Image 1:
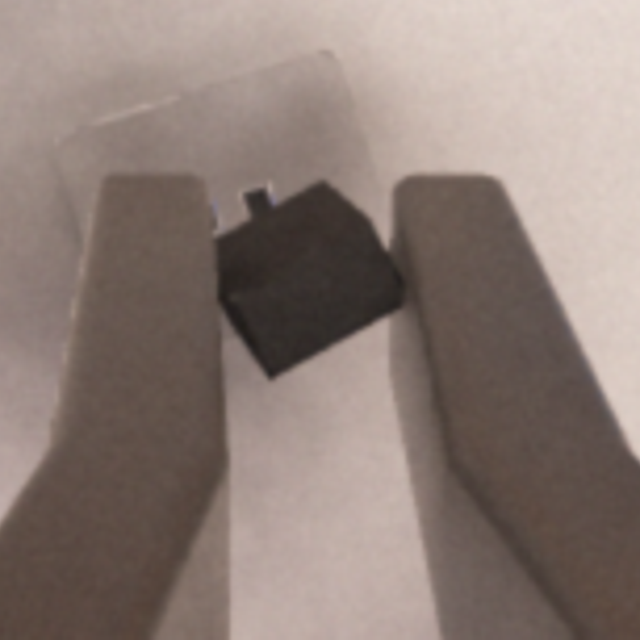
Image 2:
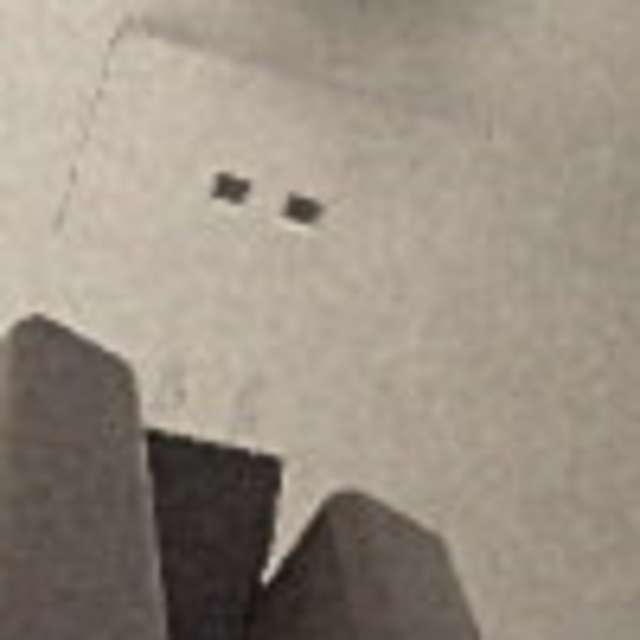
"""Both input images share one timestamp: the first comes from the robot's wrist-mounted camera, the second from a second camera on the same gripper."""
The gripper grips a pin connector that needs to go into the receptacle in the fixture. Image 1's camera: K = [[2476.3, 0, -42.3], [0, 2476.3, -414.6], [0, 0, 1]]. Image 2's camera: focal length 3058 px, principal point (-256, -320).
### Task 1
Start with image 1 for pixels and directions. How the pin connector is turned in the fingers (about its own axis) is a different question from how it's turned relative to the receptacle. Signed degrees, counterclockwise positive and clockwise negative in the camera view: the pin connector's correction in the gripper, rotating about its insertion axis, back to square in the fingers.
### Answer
-27°
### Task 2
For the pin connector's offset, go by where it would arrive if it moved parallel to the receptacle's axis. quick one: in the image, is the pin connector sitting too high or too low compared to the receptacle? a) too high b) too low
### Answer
a
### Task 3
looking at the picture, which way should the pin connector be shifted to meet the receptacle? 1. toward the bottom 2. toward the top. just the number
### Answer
1
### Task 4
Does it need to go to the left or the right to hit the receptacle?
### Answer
left
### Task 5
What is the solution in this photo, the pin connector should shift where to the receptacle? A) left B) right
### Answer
A
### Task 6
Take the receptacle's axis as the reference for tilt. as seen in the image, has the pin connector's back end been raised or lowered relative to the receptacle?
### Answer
it's been raised.
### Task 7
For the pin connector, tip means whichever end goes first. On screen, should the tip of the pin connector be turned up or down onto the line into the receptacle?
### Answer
up
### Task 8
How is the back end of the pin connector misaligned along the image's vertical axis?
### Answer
Tilted up
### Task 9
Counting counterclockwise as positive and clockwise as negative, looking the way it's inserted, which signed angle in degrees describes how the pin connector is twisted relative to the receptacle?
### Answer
10°
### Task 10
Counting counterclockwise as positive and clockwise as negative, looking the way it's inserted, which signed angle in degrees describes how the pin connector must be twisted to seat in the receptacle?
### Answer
-10°
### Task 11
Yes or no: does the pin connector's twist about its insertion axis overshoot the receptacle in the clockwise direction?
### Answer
No
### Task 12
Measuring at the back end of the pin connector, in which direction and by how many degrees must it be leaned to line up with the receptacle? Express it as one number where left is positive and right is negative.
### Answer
+5°
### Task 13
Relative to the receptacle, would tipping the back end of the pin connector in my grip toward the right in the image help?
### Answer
No
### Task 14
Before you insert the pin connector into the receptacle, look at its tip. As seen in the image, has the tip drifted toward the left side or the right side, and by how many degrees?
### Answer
The left side, 5 degrees
